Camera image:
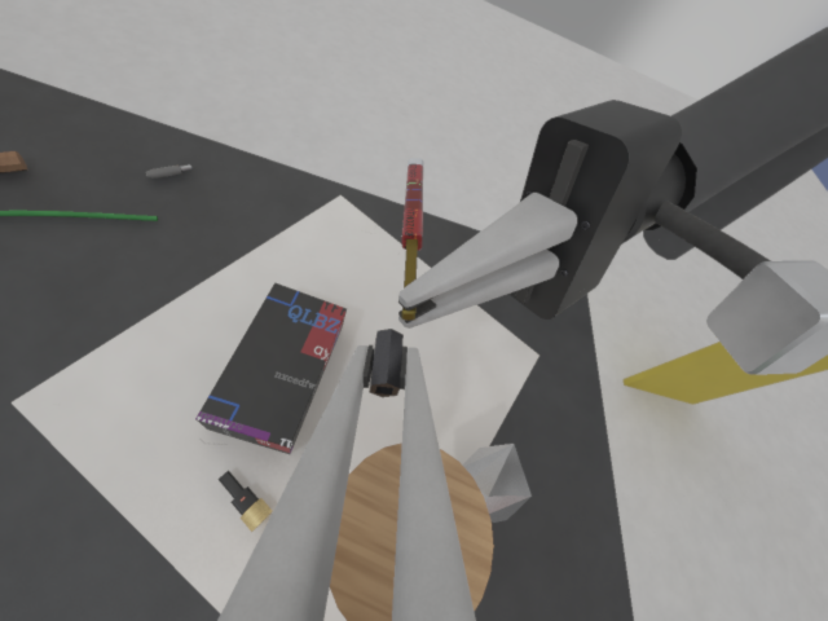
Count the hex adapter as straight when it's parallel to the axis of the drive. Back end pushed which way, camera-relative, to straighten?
Toward the camera.
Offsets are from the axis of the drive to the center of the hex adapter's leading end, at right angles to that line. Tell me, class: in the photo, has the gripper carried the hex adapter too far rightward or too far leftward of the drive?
It has carried it too far leftward.
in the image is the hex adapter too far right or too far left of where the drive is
too far left
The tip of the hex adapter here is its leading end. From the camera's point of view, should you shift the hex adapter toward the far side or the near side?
The near side
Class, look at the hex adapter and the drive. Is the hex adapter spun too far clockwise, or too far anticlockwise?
clockwise
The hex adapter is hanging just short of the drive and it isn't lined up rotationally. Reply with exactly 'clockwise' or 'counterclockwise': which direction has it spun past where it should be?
clockwise
